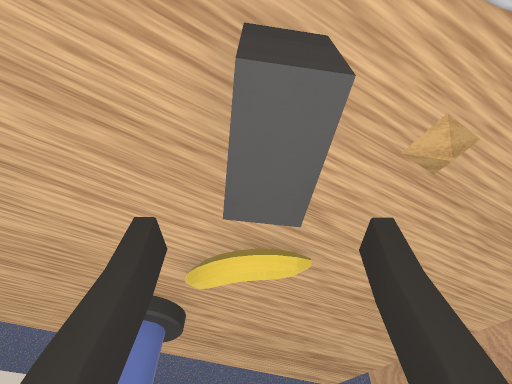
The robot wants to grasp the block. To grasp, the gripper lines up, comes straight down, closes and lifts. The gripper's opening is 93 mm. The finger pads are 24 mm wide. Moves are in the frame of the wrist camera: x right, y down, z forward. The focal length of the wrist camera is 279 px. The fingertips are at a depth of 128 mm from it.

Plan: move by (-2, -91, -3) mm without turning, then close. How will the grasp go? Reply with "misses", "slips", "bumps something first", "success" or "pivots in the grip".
success
